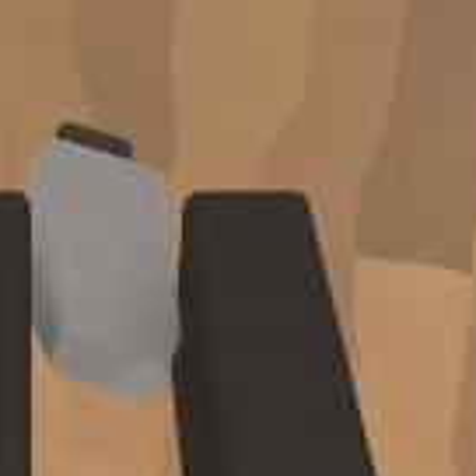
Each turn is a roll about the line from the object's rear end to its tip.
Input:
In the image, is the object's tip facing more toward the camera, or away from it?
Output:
Away

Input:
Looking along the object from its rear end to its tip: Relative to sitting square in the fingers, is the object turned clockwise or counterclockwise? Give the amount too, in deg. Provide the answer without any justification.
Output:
Clockwise, 20°
